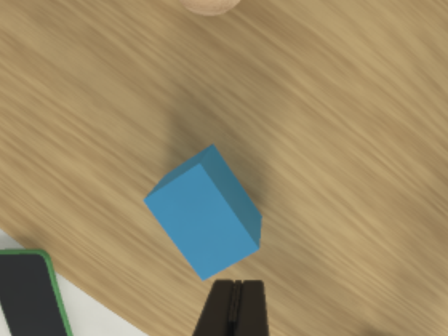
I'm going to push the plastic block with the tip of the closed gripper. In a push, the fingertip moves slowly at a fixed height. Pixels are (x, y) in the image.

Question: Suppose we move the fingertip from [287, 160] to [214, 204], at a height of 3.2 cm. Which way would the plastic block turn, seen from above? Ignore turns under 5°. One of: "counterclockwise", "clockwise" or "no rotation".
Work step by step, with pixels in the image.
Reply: In the image, it goes mostly left.
The center of mass is at [207, 209].
The push's line passes through the center of mass.
Pushing left, through the center of mass, slides it with almost no turn.
Answer: no rotation
